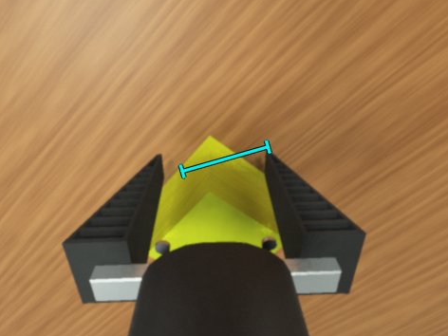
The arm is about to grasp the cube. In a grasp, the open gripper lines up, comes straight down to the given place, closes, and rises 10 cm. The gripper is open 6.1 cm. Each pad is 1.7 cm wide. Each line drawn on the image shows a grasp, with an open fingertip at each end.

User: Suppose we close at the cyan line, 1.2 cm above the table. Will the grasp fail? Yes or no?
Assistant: Yes
